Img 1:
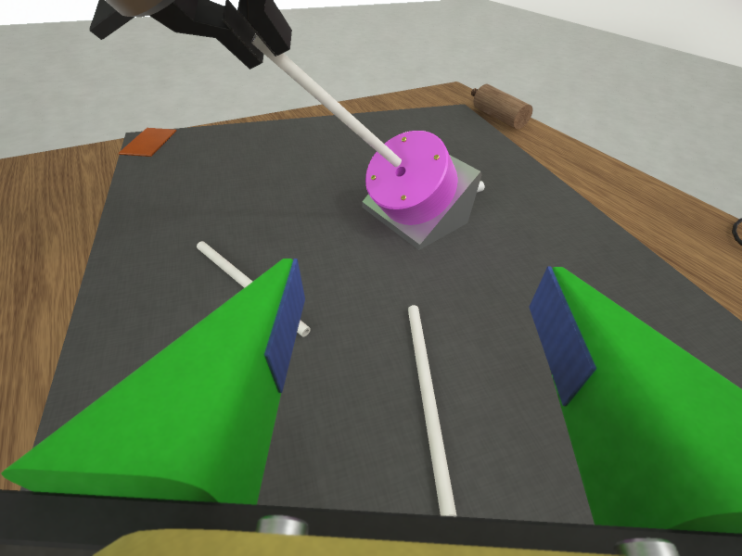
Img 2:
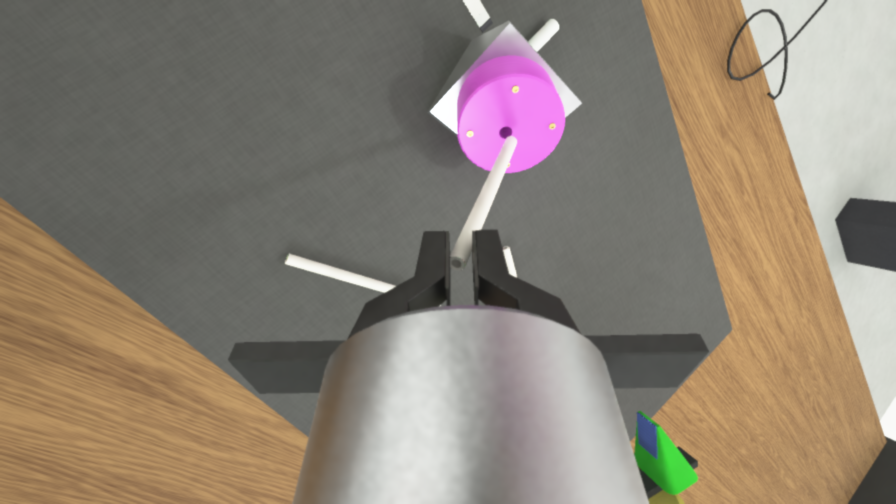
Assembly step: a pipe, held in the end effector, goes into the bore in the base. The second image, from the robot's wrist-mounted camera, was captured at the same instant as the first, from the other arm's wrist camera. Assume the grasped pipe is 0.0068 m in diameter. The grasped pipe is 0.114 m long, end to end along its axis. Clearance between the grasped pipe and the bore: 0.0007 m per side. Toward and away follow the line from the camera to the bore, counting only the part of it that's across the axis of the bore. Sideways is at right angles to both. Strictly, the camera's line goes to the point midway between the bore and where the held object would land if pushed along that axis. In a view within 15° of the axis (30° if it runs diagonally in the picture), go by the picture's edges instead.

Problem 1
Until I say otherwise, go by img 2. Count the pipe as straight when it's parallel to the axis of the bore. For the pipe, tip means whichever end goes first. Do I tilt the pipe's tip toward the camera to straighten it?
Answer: Yes.
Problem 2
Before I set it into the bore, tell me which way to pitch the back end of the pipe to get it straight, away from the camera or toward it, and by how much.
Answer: Away from the camera by 12°
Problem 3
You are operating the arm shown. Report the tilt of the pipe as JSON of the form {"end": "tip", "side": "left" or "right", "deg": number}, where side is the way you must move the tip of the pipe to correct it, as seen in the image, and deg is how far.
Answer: {"end": "tip", "side": "left", "deg": 14}
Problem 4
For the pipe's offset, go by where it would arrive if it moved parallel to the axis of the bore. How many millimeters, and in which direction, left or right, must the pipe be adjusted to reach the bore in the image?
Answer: 2 mm, left
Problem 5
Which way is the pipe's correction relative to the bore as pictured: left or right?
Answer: Left
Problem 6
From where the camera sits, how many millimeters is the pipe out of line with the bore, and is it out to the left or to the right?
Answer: 2 mm, to the right
